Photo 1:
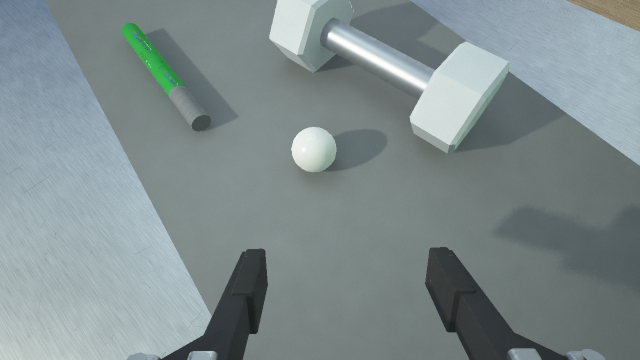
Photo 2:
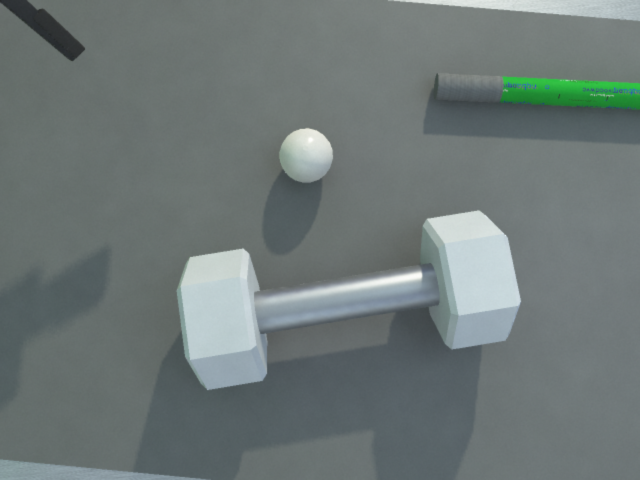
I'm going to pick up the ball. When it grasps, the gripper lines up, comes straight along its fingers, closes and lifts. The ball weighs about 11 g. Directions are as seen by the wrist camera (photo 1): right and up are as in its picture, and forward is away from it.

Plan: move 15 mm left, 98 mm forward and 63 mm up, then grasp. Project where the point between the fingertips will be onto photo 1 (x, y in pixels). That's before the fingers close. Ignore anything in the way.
(313, 135)

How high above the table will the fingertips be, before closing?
35 mm

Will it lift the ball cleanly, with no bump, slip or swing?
No

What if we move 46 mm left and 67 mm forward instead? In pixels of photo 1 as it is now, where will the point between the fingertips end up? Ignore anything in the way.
(259, 237)

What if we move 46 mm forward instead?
(339, 244)
